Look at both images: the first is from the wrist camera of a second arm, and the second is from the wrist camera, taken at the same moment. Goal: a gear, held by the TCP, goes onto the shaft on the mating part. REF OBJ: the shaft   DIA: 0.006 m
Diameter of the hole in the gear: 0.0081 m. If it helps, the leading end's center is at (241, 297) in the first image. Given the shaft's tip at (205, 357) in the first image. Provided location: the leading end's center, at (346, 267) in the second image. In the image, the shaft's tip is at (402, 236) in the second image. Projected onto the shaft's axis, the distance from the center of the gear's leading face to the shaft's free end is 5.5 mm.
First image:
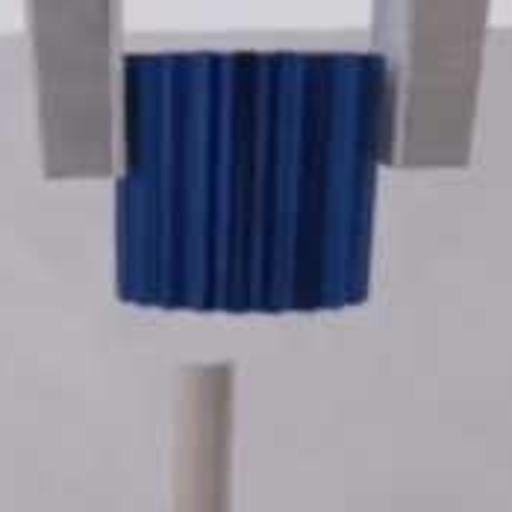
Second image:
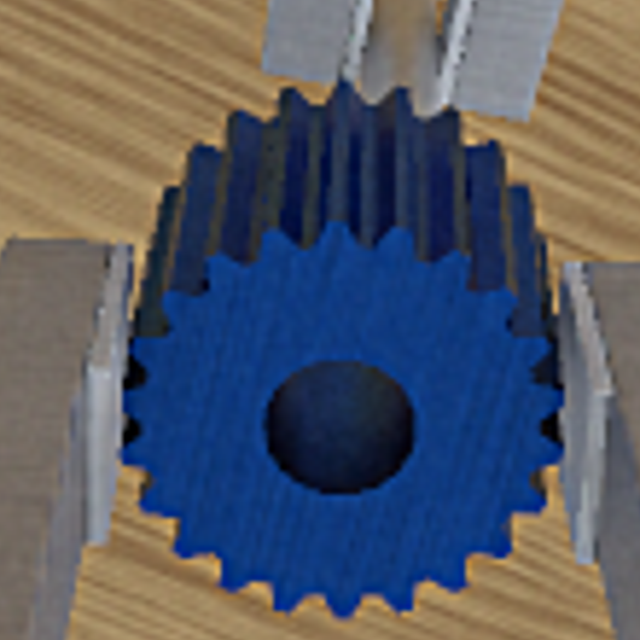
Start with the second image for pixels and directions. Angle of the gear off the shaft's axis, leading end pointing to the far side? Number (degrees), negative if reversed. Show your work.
If it were straight, the gear would be seen about 22° from end-on
It's seen about 24° from end-on
Its rear end leans 24 - 22 = 2° to the far side, so its leading end points to the near side
Final answer: -2
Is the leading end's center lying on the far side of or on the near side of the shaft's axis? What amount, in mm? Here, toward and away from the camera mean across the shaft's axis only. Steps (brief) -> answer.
The second image: leading end at (346, 267), shaft at (402, 236)
The first image: leading end at (241, 297), shaft at (205, 357)
Let g be the gap along the axis, d the offset away from the second image's camera, and s the offset to the right in the second image
s ≈ -3.4 mm
In the second image it looks 1.8 mm out along the axis: 0.36 g + 0.93 d + 0.03 s = 1.8
In the first image it looks 5.5 mm out along the axis: 0.98 g + 0.21 d - 0.05 s = 5.5
Solving: g = 5.5 mm, d = -0.1 mm
Final answer: Near side, 0.1 mm
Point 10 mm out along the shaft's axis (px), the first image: (207, 247)
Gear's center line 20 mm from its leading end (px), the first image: (249, 60)
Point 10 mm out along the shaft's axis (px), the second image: (404, 298)
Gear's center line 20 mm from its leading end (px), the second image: (340, 424)
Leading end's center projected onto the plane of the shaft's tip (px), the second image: (347, 234)
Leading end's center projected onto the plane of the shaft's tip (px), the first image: (239, 356)
